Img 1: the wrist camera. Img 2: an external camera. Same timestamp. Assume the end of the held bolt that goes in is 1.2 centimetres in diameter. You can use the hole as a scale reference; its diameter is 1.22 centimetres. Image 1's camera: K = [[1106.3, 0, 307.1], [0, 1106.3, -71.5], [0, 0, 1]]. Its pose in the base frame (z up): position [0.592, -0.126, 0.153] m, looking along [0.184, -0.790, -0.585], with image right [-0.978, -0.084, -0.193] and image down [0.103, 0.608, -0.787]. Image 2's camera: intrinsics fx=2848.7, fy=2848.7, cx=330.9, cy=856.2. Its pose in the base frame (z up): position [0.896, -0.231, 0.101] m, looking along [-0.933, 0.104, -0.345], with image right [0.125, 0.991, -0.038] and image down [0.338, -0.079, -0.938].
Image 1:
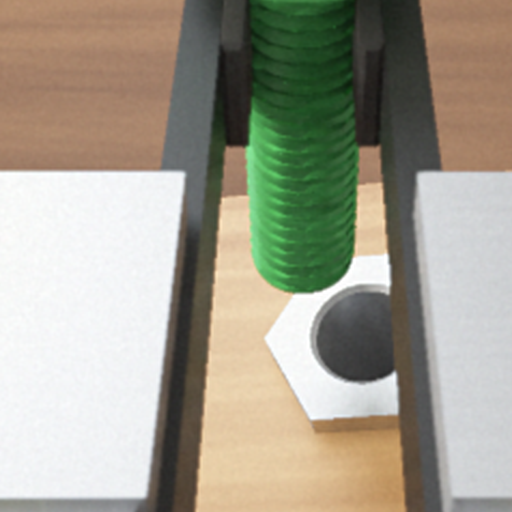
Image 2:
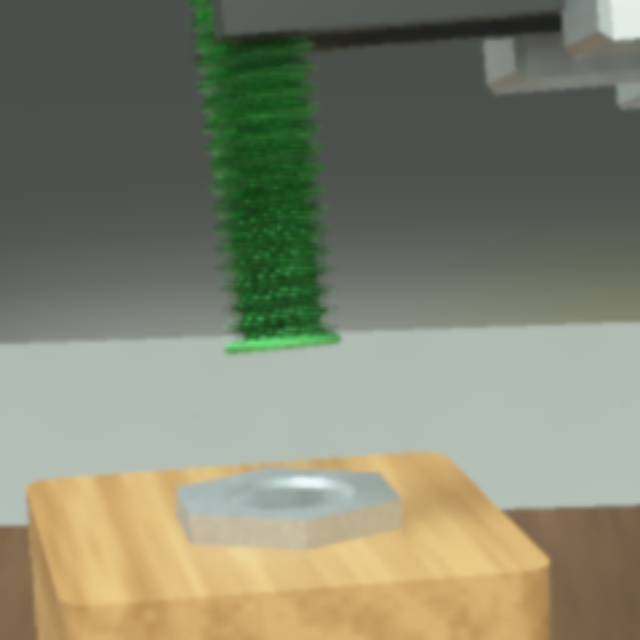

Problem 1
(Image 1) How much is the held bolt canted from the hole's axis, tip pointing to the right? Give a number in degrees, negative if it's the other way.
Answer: -11
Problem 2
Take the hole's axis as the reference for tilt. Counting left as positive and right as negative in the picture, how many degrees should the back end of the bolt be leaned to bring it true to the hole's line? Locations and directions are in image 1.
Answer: 11°
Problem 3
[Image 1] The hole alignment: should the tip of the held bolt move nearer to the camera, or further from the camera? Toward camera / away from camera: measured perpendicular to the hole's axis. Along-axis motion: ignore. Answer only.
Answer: Nearer
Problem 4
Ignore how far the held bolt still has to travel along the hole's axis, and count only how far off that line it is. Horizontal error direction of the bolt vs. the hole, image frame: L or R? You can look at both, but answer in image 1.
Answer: L
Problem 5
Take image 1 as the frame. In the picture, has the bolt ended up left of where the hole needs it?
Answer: Yes
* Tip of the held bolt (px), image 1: [303, 253]
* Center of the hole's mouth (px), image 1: [365, 331]
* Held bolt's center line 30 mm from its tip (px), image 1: [302, 54]
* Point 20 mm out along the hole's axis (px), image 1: [335, 226]
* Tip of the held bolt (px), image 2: [283, 349]
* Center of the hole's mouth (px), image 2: [286, 493]
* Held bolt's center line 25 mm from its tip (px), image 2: [257, 85]
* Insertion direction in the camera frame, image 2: [0.04, 0.94, 0.35]
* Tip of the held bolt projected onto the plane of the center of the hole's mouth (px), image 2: [290, 503]
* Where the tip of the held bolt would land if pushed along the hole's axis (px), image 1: [328, 331]
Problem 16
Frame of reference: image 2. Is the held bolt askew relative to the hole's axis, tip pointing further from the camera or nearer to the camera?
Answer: Nearer
